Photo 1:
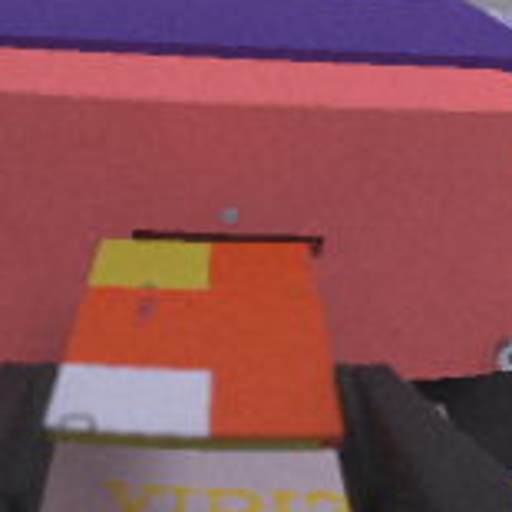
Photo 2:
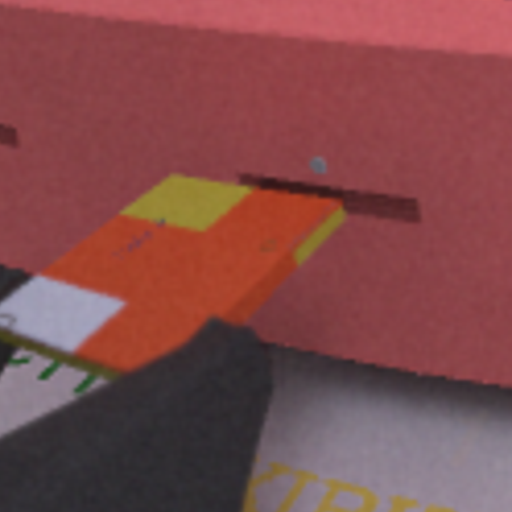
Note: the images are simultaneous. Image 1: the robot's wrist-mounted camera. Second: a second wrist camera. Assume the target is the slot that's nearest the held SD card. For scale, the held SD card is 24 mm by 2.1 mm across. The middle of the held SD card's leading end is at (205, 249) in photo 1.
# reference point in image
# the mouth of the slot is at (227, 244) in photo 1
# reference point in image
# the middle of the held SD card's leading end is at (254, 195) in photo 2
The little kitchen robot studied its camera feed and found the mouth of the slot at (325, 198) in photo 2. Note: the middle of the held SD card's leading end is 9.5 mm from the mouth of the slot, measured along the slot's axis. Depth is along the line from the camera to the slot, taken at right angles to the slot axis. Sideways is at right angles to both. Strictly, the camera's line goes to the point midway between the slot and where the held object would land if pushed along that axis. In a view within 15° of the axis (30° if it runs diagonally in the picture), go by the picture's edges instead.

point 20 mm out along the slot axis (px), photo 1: (234, 335)
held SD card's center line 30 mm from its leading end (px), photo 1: (193, 426)
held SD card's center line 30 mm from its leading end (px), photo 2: (80, 346)
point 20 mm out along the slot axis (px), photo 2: (239, 288)
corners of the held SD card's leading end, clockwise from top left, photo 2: (173, 173), (342, 199), (346, 217), (177, 190)
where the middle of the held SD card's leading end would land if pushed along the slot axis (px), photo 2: (295, 158)
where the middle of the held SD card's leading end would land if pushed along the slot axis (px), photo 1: (204, 212)
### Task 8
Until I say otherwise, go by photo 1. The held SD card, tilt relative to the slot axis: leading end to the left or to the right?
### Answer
right
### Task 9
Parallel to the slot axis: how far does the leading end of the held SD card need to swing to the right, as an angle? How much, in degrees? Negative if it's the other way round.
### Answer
-2
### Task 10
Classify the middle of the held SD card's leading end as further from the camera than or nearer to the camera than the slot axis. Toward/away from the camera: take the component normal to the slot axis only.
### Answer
nearer
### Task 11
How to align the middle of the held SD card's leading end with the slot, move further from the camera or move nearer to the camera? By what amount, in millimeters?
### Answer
further, 5.1 mm
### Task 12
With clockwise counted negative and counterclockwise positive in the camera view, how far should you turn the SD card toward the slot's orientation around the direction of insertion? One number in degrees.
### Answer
-2°
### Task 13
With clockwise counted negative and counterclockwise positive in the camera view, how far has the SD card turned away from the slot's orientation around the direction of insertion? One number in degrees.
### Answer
+2°
